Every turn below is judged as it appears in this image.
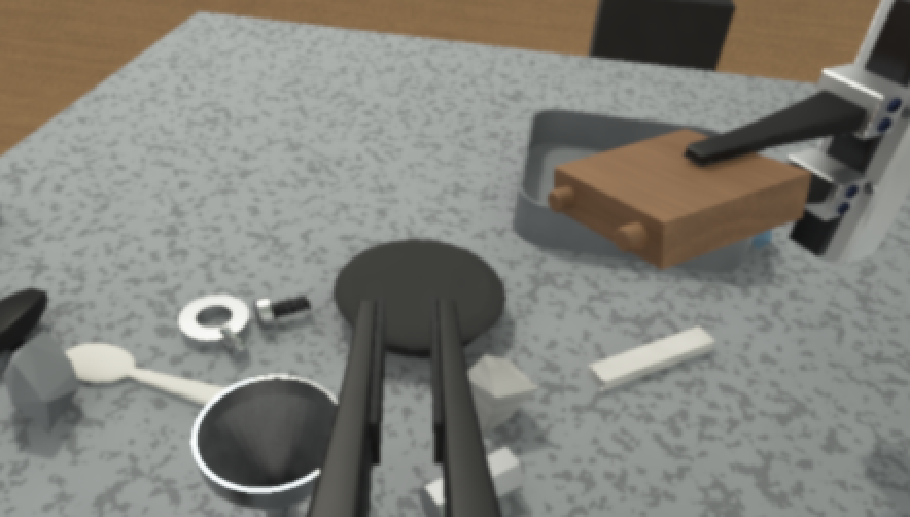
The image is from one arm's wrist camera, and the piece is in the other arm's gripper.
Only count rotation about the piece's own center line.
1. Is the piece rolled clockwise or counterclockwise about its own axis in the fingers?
counterclockwise
